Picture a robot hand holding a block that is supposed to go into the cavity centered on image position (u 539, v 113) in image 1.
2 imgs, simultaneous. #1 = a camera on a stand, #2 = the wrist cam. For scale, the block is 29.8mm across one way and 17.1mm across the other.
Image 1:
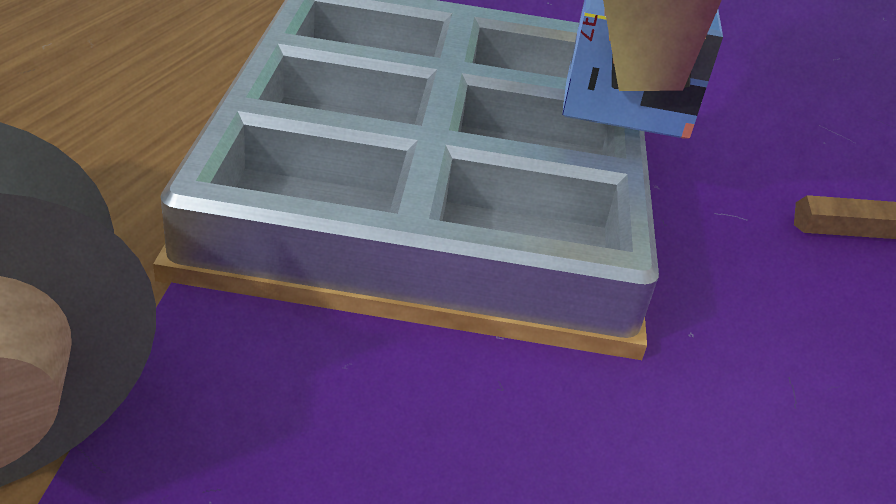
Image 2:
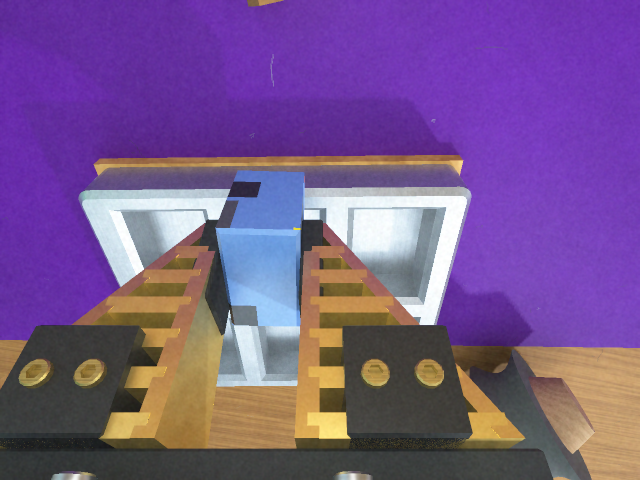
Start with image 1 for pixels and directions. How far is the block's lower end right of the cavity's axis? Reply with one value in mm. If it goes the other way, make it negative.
+19.7

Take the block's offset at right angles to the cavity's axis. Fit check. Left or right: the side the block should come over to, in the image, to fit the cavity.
Left

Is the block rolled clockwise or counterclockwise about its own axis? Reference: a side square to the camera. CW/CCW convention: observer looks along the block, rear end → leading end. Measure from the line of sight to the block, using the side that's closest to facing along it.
Counterclockwise

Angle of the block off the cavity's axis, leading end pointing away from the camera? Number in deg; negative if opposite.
0

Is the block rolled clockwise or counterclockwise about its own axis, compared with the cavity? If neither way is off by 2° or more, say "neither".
Clockwise

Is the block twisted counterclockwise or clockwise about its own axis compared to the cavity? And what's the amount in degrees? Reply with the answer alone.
Clockwise, 2°

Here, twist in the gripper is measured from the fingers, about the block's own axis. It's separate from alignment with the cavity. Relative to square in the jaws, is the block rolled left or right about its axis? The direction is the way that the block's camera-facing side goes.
Left
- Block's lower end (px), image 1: (625, 111)
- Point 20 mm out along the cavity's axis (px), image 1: (555, 37)
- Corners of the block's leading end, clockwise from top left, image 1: (568, 86), (682, 106), (684, 138), (565, 116)
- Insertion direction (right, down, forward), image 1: [-0.11, 0.77, 0.62]
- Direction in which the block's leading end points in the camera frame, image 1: [-0.11, 0.77, 0.62]
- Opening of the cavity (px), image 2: (282, 262)
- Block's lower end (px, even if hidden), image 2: (274, 217)
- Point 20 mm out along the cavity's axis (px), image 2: (276, 308)
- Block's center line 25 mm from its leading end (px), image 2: (263, 278)
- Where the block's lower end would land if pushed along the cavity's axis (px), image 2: (275, 210)
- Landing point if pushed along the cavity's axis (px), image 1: (621, 125)
